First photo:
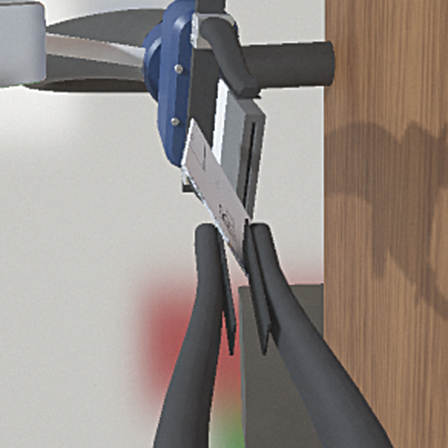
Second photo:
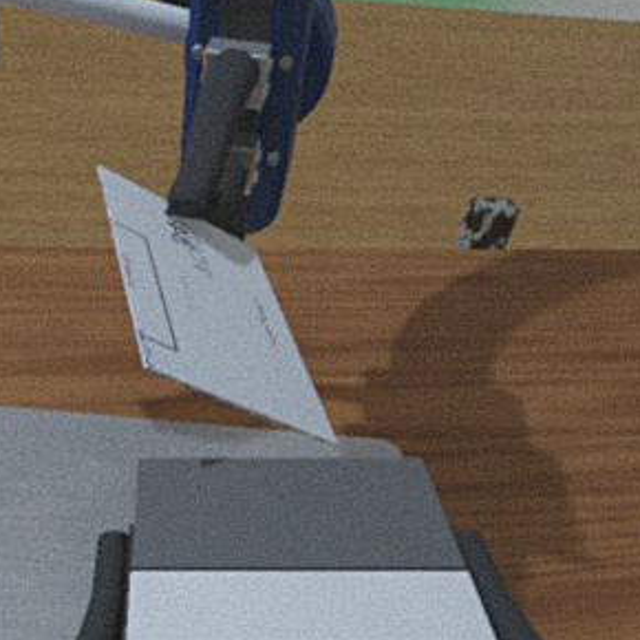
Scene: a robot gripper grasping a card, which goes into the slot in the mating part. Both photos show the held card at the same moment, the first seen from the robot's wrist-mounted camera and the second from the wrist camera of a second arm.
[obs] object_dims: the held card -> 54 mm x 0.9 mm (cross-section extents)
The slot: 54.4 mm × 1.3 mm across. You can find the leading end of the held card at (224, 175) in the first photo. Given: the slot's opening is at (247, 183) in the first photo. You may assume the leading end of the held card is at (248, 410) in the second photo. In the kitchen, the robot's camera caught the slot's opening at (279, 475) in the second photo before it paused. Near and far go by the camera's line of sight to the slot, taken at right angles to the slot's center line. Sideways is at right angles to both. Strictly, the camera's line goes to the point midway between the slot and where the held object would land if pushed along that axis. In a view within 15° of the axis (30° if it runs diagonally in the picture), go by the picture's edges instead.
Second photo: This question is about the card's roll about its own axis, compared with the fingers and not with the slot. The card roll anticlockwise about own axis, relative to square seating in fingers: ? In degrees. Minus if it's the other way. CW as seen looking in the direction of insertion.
29.7
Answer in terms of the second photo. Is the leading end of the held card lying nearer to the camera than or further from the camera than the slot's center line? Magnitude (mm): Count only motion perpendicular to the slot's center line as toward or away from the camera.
nearer, 13 mm
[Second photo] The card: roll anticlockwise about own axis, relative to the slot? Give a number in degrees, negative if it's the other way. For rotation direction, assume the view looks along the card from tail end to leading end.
33.0
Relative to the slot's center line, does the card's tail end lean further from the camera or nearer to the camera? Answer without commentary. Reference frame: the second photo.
nearer
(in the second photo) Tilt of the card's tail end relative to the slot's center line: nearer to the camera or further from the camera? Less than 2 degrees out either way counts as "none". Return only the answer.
nearer
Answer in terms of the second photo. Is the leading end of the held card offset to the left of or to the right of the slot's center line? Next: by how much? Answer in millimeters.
left, 5 mm
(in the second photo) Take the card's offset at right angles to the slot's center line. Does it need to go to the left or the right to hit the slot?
right
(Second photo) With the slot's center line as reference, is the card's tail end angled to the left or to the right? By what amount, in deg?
left, 7.8 degrees
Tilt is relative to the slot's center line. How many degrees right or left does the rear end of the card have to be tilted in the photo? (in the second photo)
7.8° right.
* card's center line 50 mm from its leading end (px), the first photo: (228, 210)
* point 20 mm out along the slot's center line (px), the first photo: (258, 204)
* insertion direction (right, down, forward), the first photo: [-0.10, -0.41, 0.91]
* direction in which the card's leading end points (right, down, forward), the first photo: [0.08, -0.23, 0.97]
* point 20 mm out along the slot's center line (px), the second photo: (271, 426)
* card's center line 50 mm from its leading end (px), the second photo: (204, 280)
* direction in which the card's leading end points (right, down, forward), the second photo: [0.17, 0.72, -0.67]
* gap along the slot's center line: 8 mm
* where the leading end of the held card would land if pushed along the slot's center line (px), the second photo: (250, 428)
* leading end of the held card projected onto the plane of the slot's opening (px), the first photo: (221, 168)
